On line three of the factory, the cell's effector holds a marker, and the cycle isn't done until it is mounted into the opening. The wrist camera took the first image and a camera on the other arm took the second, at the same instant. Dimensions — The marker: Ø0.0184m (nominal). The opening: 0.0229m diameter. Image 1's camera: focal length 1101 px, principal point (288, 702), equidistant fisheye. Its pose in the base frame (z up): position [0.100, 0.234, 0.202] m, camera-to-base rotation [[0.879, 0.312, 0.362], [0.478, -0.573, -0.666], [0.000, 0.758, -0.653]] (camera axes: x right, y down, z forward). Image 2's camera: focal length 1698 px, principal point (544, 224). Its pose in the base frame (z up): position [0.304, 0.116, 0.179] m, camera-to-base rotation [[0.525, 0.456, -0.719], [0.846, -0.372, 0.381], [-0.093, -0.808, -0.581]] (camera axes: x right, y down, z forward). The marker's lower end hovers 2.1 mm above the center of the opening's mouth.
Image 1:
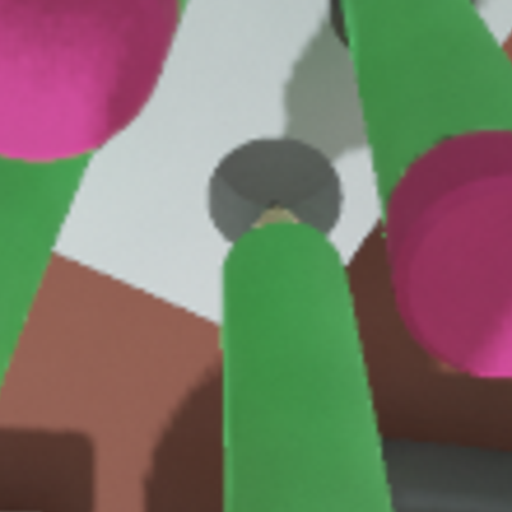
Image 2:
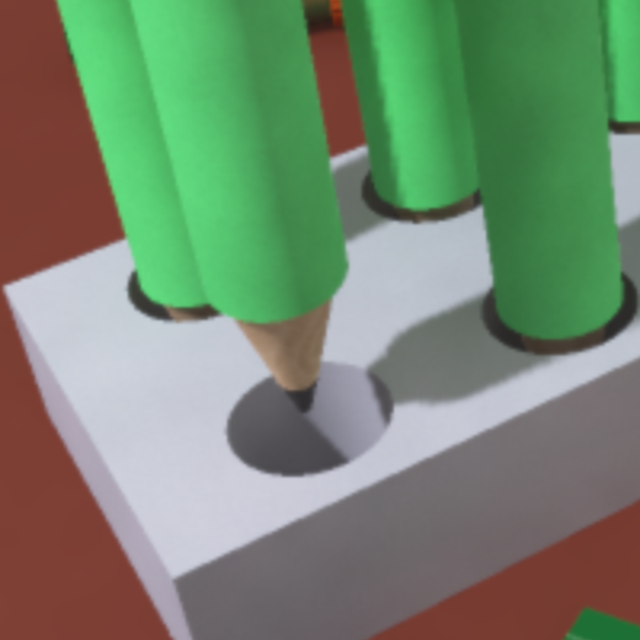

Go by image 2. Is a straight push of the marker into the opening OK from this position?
No. Tilt the marker's rear end 4° further from the camera, pivoting on its leading end. Then slide it straight in.
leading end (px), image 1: (274, 206)
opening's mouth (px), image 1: (274, 199)
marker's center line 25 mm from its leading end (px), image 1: (283, 278)
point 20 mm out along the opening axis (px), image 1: (273, 249)
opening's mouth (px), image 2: (309, 417)
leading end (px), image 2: (305, 407)
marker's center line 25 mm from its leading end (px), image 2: (274, 268)
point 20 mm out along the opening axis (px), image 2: (283, 302)
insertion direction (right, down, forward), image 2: [0.09, 0.81, 0.58]
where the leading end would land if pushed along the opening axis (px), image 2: (307, 419)
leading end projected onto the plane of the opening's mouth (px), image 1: (275, 201)
